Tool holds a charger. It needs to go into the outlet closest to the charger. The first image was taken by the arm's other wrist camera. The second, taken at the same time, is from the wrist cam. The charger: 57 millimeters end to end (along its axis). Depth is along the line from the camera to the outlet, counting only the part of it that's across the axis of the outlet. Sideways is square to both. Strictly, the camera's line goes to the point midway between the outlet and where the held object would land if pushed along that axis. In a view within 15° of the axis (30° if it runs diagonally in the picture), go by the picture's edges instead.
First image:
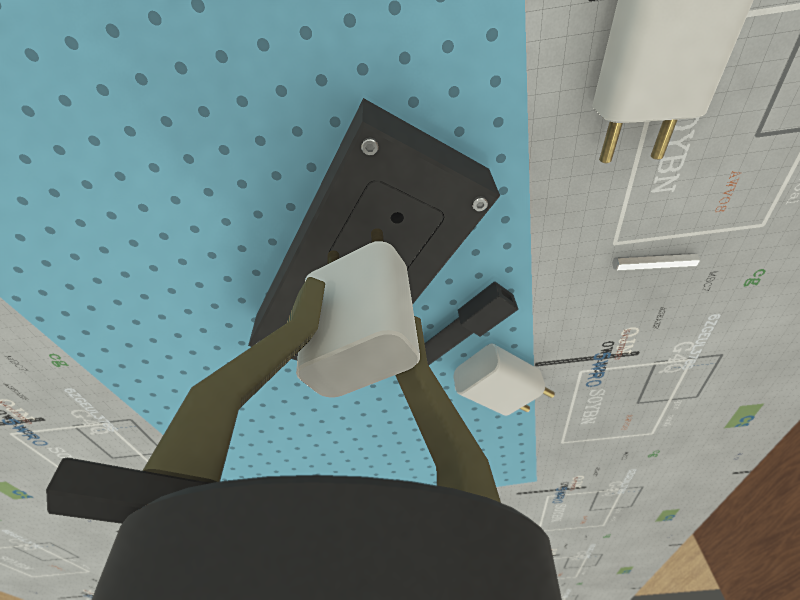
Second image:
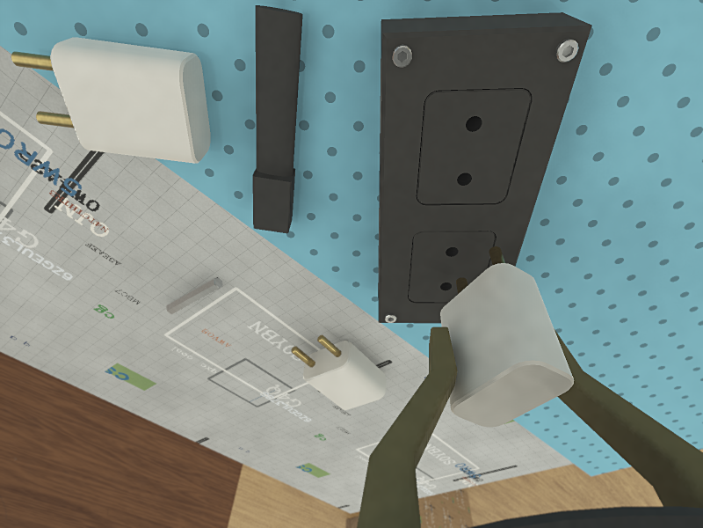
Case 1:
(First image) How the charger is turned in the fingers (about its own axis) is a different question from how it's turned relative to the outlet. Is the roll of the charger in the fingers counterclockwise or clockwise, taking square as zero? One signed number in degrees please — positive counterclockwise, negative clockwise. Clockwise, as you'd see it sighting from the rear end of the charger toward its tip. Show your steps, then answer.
Across its tip, its midline runs from (329, 256) to (381, 229)
Square in the fingers, that would run from (341, 264) to (369, 220)
So it's rolled about 32° clockwise
Answer: -32
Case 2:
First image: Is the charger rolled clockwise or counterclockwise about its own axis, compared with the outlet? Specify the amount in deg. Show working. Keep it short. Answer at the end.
Across its tip, its midline runs from (329, 256) to (381, 229)
Matched to the outlet, that would run from (341, 264) to (369, 220)
So it's rolled about 32° clockwise
Answer: 32 degrees clockwise
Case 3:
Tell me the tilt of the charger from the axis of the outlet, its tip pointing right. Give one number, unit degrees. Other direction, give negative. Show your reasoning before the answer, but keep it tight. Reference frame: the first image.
Tip at (354, 243)
50 mm back along its center line: (357, 348)
If it were straight, that would be at (349, 345)
The difference has a component of 7.6 px right
At about 3.45 px/mm, that's 7.6 / 3.45 = 2.2 mm
Its rear end leans asin(2.2 / 50) = 3° that way, so its tip points left
Answer: -3
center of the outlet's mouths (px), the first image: (384, 236)
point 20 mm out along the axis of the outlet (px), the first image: (386, 270)
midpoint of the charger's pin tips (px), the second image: (477, 265)
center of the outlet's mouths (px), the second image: (448, 269)
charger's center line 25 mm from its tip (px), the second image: (488, 313)
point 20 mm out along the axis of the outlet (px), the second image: (456, 305)
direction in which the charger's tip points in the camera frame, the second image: [0.09, -0.65, 0.75]
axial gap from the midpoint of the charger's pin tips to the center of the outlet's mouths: 3.9 mm
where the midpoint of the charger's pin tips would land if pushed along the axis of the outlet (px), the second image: (475, 259)
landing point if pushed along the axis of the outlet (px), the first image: (355, 237)
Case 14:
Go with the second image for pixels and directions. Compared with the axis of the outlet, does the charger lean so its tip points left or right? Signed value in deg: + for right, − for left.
3
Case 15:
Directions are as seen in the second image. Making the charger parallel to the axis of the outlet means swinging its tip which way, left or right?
left
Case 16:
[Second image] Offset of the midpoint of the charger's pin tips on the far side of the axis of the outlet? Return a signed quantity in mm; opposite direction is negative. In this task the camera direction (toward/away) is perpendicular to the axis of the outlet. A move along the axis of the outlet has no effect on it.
-2.0
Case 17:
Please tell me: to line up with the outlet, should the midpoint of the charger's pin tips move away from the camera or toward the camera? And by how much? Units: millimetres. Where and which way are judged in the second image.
2.0 mm away
